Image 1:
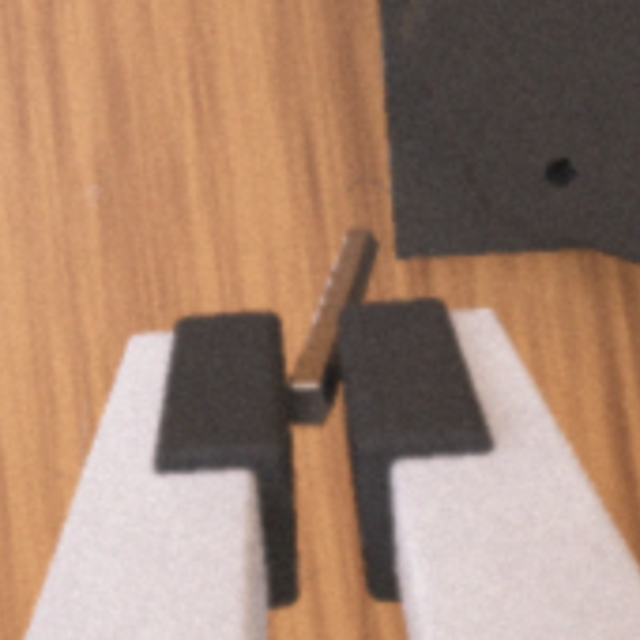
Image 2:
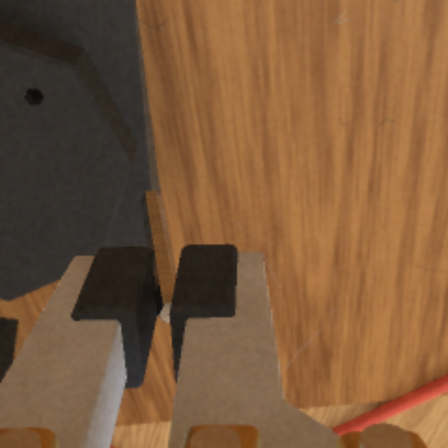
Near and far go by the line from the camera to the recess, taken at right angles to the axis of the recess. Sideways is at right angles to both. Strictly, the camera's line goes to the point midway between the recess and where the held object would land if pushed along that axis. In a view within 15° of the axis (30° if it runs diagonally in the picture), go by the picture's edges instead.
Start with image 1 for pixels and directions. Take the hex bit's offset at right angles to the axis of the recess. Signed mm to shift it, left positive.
-23.4 mm

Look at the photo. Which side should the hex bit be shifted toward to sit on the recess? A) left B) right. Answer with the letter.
B

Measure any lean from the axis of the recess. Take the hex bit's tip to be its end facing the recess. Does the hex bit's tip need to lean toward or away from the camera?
It needs to lean toward the camera.

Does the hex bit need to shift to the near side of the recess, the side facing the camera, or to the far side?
far

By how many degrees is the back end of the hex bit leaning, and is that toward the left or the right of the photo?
6°, toward the left.

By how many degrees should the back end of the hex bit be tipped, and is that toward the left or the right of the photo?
6°, toward the right.
